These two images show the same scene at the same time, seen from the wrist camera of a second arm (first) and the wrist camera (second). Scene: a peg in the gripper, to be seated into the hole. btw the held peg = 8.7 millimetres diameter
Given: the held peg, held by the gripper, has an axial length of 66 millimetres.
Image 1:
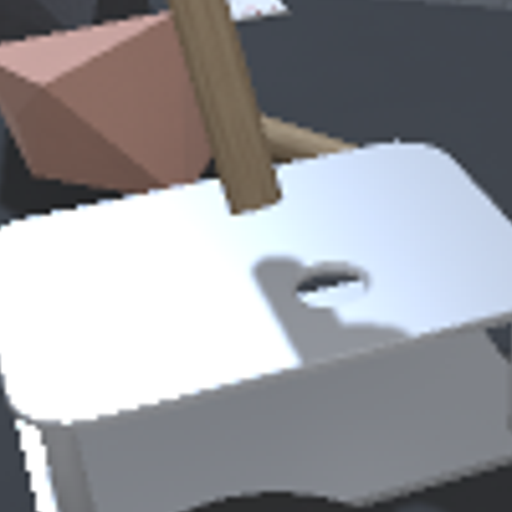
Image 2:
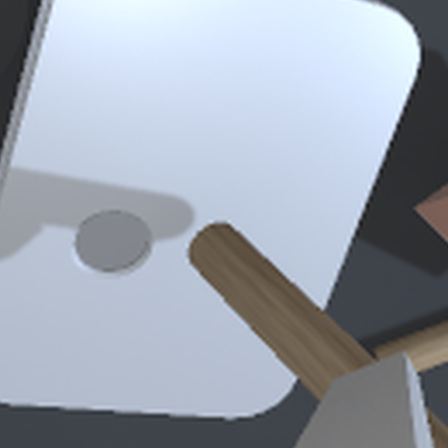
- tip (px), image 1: [256, 204]
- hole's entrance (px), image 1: [331, 283]
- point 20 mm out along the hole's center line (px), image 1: [323, 167]
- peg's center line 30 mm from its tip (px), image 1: [200, 10]
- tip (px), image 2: [213, 246]
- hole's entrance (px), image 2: [112, 244]
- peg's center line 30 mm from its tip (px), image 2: [314, 347]
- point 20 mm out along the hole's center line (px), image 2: [116, 317]
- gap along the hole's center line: 8.4 mm
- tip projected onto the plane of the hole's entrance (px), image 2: [207, 220]
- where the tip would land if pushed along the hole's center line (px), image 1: [261, 250]
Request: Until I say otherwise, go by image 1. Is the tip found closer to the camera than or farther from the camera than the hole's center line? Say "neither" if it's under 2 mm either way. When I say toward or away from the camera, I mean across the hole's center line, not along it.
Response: farther
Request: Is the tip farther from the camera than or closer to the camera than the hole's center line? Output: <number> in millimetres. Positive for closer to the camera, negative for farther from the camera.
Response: -11.2
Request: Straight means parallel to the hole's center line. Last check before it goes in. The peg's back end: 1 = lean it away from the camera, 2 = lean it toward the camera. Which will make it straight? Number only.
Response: 2
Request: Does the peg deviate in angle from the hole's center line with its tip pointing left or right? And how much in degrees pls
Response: right, 10 degrees
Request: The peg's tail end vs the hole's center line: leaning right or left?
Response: left
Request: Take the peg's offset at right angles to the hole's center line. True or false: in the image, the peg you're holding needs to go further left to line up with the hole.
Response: False
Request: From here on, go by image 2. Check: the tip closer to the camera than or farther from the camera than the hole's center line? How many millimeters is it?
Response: closer, 1.5 mm
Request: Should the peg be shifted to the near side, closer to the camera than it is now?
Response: No
